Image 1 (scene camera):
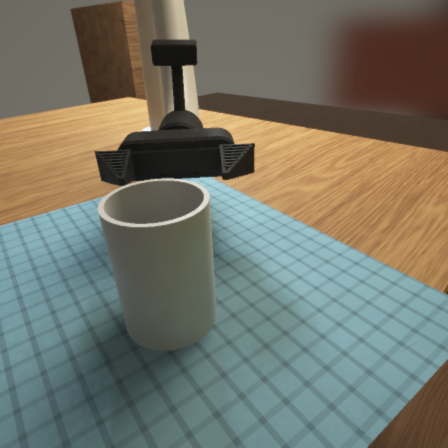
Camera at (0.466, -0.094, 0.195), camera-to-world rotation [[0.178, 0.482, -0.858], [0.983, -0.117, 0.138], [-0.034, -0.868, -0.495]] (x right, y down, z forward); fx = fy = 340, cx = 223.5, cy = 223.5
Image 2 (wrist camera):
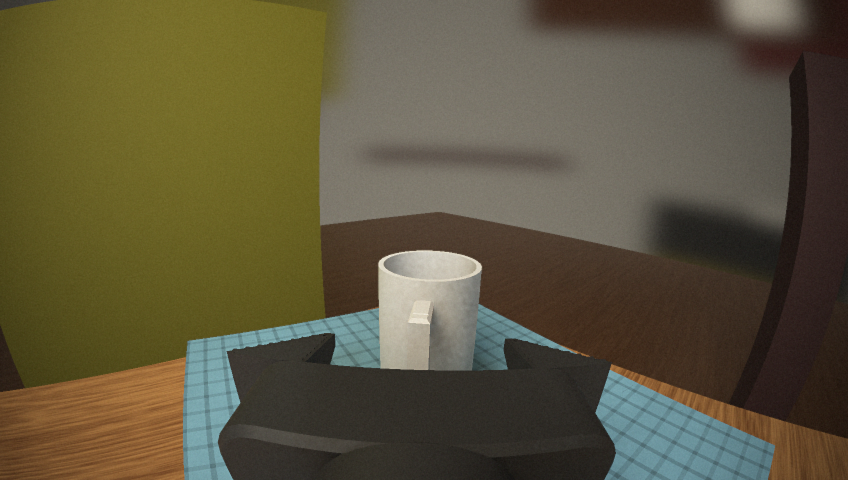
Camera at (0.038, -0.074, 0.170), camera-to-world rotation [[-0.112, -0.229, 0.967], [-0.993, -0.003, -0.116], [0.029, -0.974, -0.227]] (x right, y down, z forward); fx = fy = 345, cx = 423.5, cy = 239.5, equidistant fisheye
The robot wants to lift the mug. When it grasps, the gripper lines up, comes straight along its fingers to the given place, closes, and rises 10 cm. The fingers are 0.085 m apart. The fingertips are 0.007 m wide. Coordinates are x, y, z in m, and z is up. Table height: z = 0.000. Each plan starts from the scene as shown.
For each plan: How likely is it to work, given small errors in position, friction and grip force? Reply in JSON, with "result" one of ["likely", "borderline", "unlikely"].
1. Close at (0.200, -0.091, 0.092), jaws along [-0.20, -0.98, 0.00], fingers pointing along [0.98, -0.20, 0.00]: {"result": "borderline"}
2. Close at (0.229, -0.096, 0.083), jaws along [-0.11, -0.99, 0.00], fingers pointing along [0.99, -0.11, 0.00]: {"result": "likely"}
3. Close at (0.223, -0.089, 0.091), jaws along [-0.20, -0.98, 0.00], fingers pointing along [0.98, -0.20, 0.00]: {"result": "likely"}
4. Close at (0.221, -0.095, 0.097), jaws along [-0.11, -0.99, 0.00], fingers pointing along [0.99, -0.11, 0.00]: {"result": "unlikely"}
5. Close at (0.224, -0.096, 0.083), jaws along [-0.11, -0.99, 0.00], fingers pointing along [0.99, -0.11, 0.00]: {"result": "likely"}
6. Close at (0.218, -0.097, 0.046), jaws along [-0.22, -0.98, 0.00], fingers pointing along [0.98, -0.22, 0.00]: {"result": "likely"}
